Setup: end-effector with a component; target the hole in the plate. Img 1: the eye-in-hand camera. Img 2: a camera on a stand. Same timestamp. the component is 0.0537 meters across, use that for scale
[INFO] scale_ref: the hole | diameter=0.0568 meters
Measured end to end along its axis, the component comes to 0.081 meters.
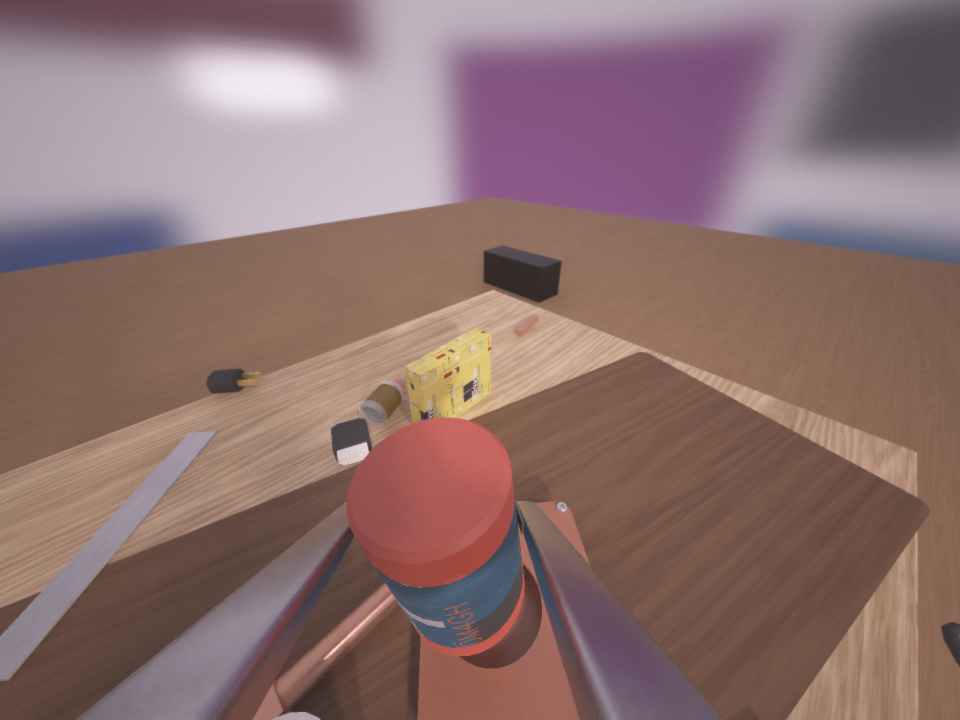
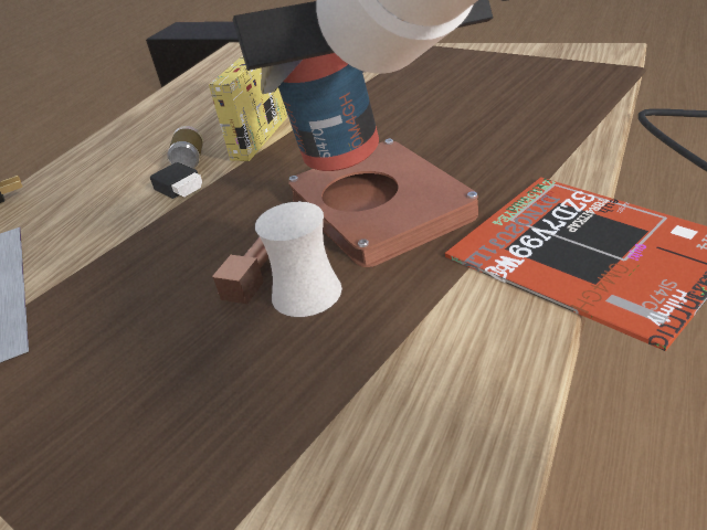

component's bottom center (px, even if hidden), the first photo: (466, 582)
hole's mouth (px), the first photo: (489, 600)
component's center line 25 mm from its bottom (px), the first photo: (457, 556)
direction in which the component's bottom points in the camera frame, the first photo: [0.13, 0.81, 0.57]
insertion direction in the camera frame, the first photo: [0.01, 0.83, 0.55]
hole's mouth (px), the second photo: (359, 190)
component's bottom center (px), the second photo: (341, 149)
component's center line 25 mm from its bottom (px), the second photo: (331, 117)
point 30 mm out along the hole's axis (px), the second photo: (353, 153)
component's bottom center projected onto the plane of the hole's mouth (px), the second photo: (349, 200)
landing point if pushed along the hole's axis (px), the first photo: (468, 618)
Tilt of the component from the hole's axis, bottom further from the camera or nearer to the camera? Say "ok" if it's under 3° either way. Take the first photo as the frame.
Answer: ok
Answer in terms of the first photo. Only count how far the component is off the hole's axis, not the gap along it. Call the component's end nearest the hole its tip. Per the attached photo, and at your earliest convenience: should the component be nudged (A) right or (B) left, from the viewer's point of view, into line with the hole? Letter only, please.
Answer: A
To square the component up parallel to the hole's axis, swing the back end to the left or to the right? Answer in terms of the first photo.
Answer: right
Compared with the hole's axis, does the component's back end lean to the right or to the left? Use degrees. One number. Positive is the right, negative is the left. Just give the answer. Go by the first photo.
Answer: -7
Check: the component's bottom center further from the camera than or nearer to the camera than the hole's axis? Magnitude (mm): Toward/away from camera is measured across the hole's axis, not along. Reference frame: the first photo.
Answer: 8 mm nearer
